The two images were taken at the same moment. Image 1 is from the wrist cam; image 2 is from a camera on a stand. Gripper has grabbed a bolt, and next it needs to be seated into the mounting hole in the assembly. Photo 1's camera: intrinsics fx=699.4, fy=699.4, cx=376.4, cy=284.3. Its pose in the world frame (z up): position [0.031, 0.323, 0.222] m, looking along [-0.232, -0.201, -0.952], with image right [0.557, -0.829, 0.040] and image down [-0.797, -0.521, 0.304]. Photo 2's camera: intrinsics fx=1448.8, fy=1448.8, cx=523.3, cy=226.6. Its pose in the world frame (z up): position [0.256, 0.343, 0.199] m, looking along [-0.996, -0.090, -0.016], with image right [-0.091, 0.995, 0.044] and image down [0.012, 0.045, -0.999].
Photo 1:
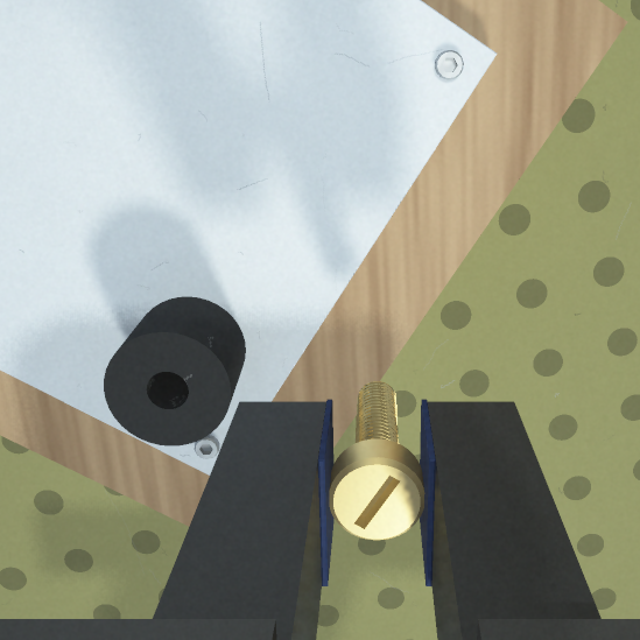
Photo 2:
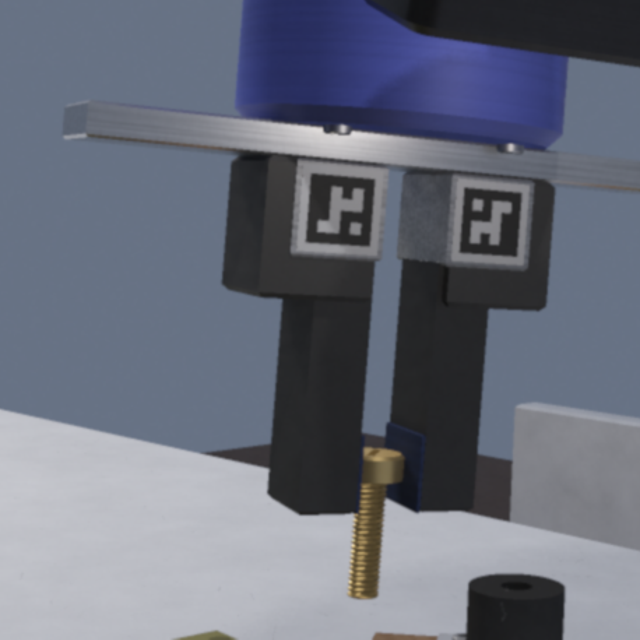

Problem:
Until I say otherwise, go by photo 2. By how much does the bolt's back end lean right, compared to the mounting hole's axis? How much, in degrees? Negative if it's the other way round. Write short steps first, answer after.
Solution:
Tip at (362, 595)
20 mm back along its center line: (371, 488)
If it were straight, that would be at (367, 488)
The difference has a component of 3.7 px right
At about 5.41 px/mm, that's 3.7 / 5.41 = 0.7 mm
Its back end leans asin(0.7 / 20) = 2° that way, so its tip points left
Answer: 2
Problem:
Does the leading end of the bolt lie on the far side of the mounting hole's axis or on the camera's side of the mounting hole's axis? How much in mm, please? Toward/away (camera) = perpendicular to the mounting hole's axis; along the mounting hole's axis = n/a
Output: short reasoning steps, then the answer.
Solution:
Photo 2: tip at (362, 595), mounting hole at (516, 585)
Photo 1: tip at (376, 397), mounting hole at (167, 390)
Let g be the gap along the axis, d the offset away from photo 2's camera, and s the offset to the right in photo 2
s ≈ -29.2 mm
In photo 2 it looks -3.0 mm out along the axis: 0.97 g + 0.26 d + 0.01 s = -3.0
In photo 1 it looks -12.5 mm out along the axis: 0.49 g + 0.87 d + 0.07 s = -12.5
Solving: g = 0.5 mm, d = -12.3 mm
Answer: camera's side, 12.3 mm
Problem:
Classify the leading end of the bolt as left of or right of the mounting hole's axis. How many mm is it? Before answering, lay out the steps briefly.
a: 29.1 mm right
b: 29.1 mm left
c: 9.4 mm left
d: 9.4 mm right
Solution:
Tip at (362, 595), mounting hole at (516, 585)
Gap along the axis ≈ 0.6 mm
Pushed straight in, it lands at (362, 599)
Its miss has a component of 153.3 px left
Scale that way ≈ 5.26 px/mm
Offset = 153.3 / 5.26 = 29.1 mm
Answer: b
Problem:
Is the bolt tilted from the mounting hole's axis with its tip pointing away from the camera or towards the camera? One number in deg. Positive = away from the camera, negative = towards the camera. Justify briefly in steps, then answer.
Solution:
If it were straight, the bolt would be seen about 75° from end-on
It's seen about 76° from end-on
Its back end leans 76 - 75 = 1° away from the camera, so its tip points towards the camera
Answer: -1
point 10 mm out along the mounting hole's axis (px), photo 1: (149, 423)
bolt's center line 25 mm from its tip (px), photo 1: (376, 494)
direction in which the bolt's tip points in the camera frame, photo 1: [0.00, -0.31, 0.95]
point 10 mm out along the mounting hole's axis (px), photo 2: (518, 534)
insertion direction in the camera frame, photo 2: [-0.04, 1.00, 0.02]
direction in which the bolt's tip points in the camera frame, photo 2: [-0.08, 1.00, 0.00]
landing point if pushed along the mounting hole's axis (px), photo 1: (376, 395)
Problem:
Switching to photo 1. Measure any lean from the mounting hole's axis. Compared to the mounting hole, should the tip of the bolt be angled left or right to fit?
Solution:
Left.
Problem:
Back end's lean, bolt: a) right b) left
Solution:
b
